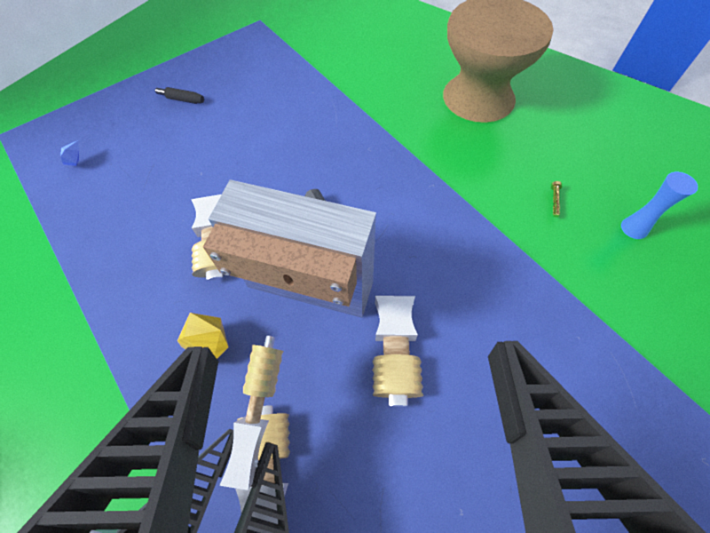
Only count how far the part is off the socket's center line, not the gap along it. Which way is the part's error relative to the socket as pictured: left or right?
Right
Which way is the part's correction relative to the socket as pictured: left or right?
Left
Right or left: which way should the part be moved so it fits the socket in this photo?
left
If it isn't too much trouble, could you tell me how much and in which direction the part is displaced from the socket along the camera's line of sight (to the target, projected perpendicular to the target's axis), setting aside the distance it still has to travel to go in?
8.2 mm away from the camera
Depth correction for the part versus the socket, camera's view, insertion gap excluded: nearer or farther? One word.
nearer
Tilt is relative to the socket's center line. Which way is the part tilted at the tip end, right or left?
Left
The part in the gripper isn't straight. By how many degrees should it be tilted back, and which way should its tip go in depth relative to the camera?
11°, tip away from the camera
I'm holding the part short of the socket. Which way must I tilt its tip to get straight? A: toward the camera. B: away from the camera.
B
